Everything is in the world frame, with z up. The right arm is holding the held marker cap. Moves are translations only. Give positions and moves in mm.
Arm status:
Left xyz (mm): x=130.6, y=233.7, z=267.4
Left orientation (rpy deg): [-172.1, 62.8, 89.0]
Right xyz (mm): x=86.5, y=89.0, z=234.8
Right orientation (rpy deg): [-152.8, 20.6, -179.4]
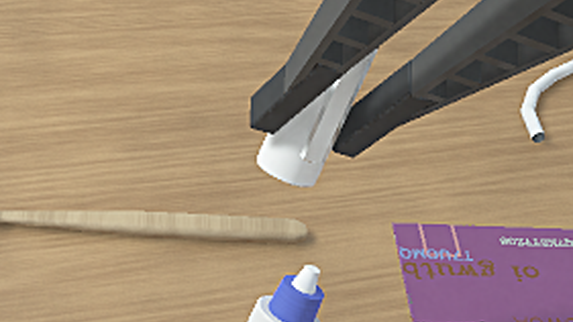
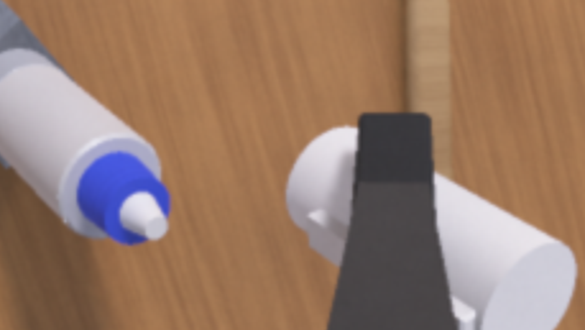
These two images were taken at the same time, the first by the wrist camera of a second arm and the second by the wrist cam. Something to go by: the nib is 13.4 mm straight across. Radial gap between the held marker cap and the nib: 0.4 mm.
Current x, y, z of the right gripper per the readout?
x=86.5, y=89.0, z=234.8
